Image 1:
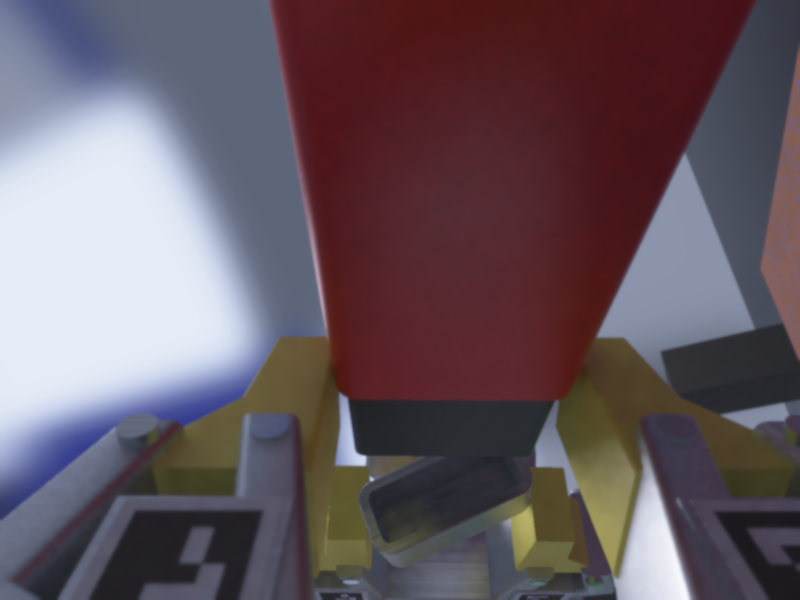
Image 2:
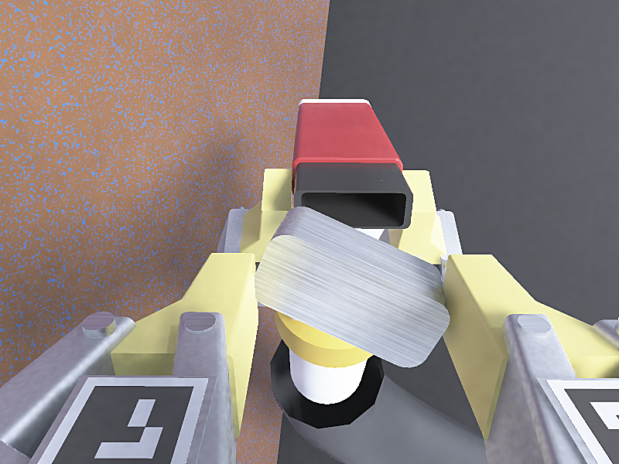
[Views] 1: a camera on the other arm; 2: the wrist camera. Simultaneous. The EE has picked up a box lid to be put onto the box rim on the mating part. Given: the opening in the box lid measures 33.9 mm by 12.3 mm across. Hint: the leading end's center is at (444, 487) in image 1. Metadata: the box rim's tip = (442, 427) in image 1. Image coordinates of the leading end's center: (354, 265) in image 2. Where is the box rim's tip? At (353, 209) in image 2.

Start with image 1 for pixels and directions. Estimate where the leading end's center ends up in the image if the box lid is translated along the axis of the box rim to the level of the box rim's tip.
(453, 436)
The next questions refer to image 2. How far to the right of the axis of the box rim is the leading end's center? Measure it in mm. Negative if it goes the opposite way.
-2
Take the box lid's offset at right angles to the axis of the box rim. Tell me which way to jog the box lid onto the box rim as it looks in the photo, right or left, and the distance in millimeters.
Right, 2 millimeters
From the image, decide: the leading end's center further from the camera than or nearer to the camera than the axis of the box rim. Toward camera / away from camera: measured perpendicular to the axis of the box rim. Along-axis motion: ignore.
further
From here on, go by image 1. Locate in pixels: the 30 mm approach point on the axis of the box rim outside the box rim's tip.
(435, 482)
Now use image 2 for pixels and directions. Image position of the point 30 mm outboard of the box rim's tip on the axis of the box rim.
(363, 264)
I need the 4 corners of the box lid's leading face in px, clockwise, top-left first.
(292, 199), (448, 271), (412, 327), (265, 260)
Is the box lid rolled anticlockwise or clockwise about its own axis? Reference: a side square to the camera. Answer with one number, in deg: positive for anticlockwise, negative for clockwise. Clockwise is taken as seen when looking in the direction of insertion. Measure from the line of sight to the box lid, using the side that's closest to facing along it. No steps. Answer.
-17
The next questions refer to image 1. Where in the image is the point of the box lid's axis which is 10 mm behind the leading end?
(448, 499)
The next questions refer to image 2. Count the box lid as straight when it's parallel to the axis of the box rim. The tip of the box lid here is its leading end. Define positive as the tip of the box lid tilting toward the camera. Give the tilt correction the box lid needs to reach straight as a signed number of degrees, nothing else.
6
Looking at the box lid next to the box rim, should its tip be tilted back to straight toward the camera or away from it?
Its tip should be tilted back toward the camera.
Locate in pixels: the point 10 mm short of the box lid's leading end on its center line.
(351, 286)
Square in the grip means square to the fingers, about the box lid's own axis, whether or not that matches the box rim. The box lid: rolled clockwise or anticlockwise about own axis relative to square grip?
clockwise
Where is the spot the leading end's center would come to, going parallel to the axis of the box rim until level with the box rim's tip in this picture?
(346, 216)
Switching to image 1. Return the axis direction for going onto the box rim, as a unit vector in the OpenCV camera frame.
[0.00, -0.60, -0.80]
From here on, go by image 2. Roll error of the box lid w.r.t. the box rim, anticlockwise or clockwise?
clockwise
